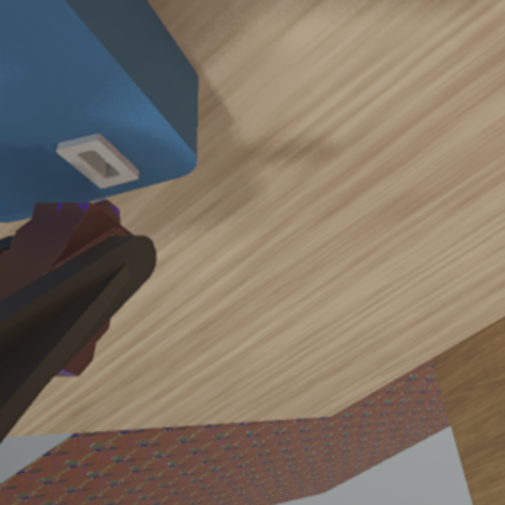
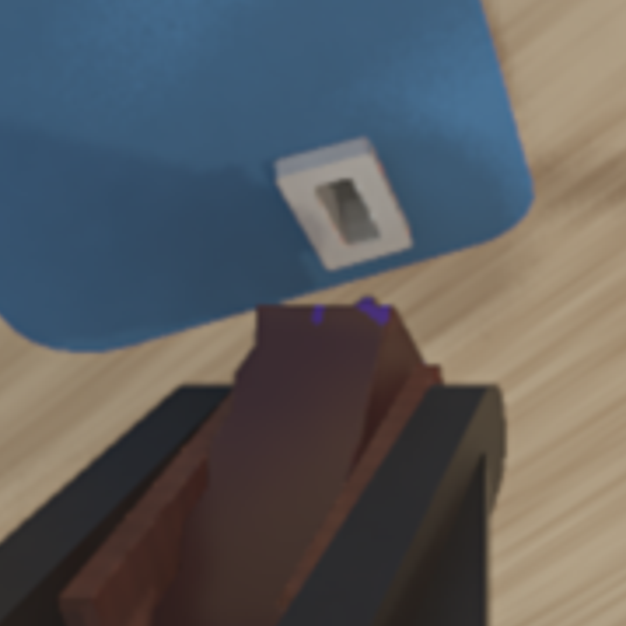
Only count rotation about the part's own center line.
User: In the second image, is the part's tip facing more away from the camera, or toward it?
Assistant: Away

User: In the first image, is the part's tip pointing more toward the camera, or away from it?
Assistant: Away

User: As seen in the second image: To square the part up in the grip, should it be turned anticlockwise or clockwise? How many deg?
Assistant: 1.1° clockwise
